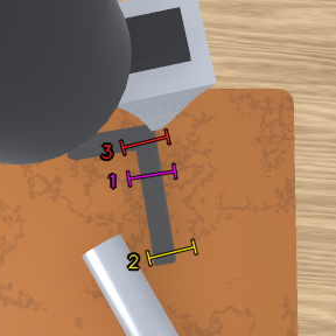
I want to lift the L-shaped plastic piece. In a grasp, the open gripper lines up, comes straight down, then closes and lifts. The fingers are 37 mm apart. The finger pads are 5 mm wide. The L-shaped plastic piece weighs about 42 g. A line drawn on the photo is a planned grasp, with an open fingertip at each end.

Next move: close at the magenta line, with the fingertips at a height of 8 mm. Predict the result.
It's held firmly, and lifts cleanly.
